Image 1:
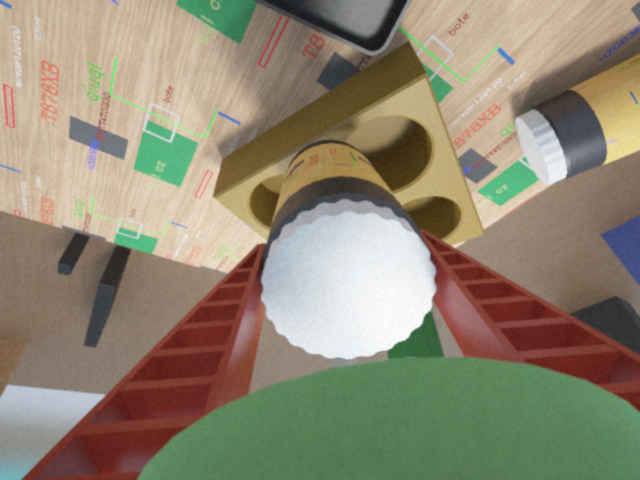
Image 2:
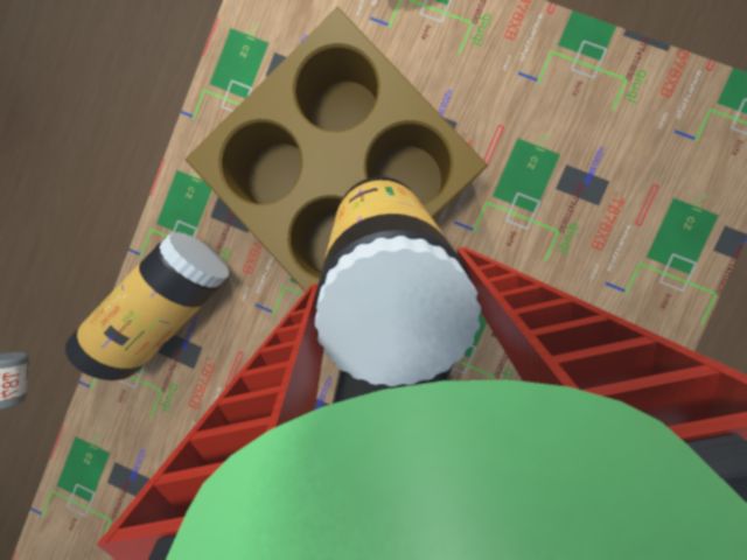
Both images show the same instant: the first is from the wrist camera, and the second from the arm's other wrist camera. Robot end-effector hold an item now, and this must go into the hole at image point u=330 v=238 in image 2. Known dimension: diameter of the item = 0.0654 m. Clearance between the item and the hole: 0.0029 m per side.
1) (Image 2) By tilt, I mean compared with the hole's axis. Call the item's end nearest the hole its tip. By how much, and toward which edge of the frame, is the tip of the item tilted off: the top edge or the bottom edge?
24° toward the top edge
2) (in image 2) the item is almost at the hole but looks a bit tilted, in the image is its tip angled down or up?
its tip is angled up.
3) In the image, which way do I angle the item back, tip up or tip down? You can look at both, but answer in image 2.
Tip down
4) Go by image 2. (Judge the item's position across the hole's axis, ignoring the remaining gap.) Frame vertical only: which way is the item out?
Toward the top
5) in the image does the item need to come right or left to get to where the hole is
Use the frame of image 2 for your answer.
left
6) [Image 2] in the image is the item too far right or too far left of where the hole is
too far right
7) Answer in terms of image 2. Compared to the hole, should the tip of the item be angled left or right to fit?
Right.
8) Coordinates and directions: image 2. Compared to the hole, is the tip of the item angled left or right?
Left.
